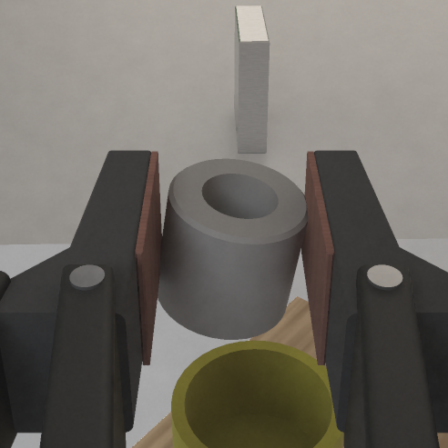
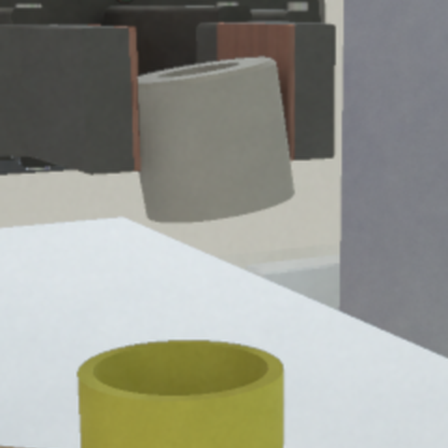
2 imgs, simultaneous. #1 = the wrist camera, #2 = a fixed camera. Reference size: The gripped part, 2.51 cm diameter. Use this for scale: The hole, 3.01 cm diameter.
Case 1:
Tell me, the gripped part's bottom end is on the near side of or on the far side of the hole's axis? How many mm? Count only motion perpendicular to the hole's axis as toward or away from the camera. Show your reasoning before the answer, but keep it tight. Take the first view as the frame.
The first view: lower end at [221, 290], hole at [258, 402]
The second view: lower end at [220, 203], hole at [181, 367]
Let g be the gap along the axis, d the offset away from the first view's camera, and s the offset to the right in the first view
s ≈ -7.4 mm
In the first view it looks 19.5 mm out along the axis: 0.68 g + 0.73 d + 0.02 s = 19.5
In the second view it looks 27.2 mm out along the axis: 0.96 g - 0.28 d - 0.1 s = 27.2
Solving: g = 27.8 mm, d = 1.0 mm
=> far side, 1.0 mm

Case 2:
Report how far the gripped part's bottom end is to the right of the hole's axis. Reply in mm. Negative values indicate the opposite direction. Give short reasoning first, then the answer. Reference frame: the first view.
Lower end at [221, 290], hole at [258, 402]
Gap along the axis ≈ 28.0 mm
Pushed straight in, it lands at [221, 397]
Its miss has a component of 36.2 px left
Scale that way ≈ 4.88 px/mm
Offset = 36.2 / 4.88 = 7.4 mm
=> -7.4

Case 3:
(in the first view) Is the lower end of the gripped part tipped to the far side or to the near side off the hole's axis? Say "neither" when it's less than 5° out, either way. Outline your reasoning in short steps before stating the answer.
If it were straight, the gripped part would be seen about 50° from end-on
It's seen about 49° from end-on
Its upper end leans 50 - 49 = 1° to the near side, so its lower end points to the far side
=> neither

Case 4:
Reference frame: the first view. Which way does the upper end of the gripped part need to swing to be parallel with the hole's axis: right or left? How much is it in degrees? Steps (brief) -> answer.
Lower end at [221, 290]
20 mm back along its center line: [238, 205]
If it were straight, that would be at [221, 201]
The difference has a component of 16.6 px right
At about 5.66 px/mm, that's 16.6 / 5.66 = 2.9 mm
Its upper end leans asin(2.9 / 20) = 8° that way, so its lower end points left
=> left, 8°
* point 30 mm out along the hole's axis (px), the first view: [261, 286]
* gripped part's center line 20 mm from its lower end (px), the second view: [200, 83]
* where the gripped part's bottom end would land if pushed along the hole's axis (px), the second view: [223, 363]
